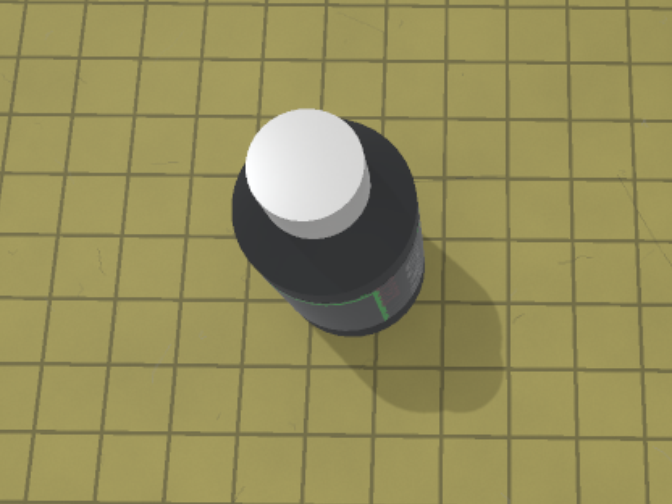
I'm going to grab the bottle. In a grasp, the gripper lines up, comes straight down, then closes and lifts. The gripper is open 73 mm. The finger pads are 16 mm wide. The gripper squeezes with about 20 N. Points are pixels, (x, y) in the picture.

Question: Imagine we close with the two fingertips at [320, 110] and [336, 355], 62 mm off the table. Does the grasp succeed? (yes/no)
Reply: yes
